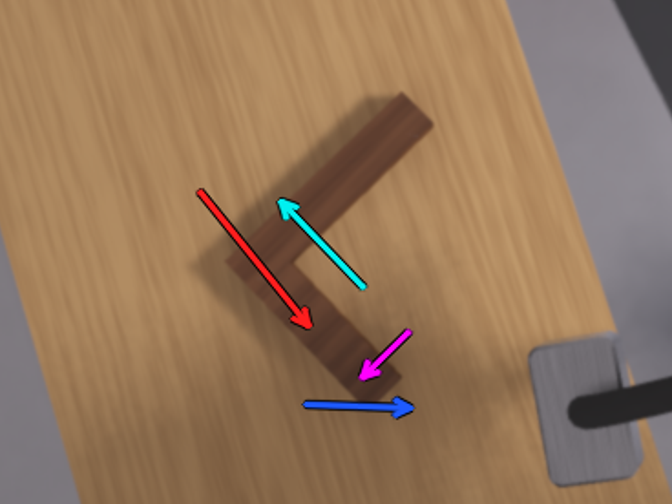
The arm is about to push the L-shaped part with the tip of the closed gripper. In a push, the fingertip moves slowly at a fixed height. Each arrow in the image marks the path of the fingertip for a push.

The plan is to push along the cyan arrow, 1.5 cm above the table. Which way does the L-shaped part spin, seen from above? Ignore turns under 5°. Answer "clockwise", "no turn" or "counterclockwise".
no turn
